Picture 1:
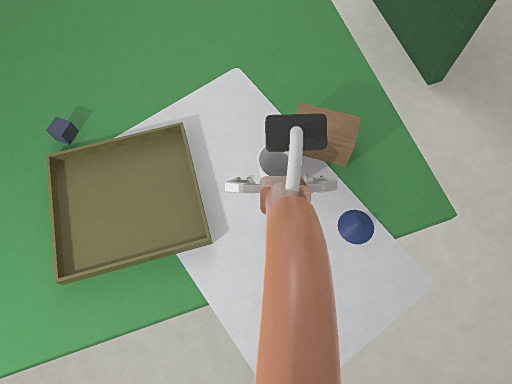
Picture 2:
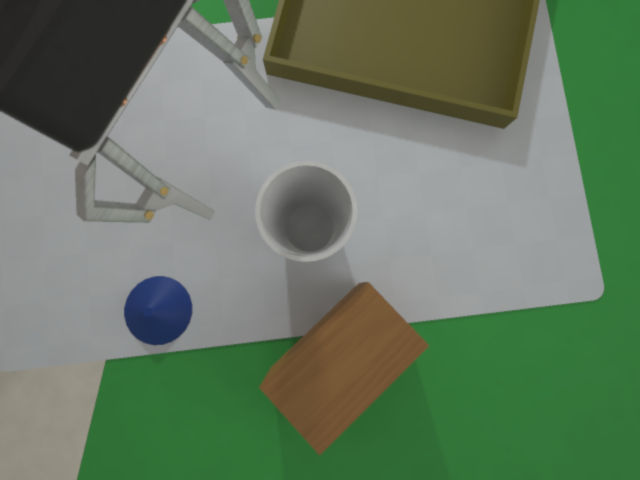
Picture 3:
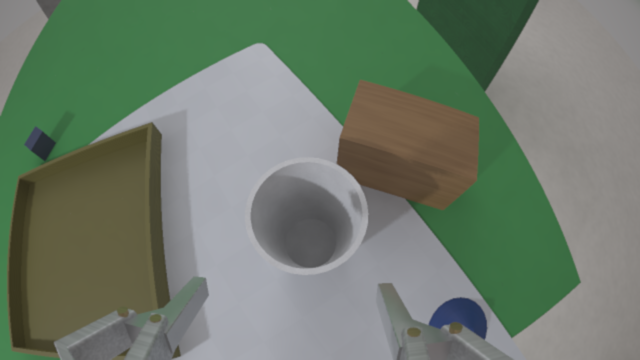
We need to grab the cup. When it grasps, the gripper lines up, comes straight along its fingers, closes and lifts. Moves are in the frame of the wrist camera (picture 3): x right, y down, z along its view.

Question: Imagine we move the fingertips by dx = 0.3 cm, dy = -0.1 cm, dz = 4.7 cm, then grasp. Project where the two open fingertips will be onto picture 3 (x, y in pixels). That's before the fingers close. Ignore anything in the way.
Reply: [240, 257] and [366, 260]

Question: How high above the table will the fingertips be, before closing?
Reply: 8.3 cm

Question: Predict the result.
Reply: It slips out as the fingers close.

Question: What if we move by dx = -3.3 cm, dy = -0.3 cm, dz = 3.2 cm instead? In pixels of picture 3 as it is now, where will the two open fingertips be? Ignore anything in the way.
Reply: [175, 258] and [303, 266]

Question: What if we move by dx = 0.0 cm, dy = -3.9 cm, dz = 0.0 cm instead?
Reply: [202, 201] and [379, 203]

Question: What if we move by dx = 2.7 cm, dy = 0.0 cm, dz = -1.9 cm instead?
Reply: [256, 309] and [450, 304]
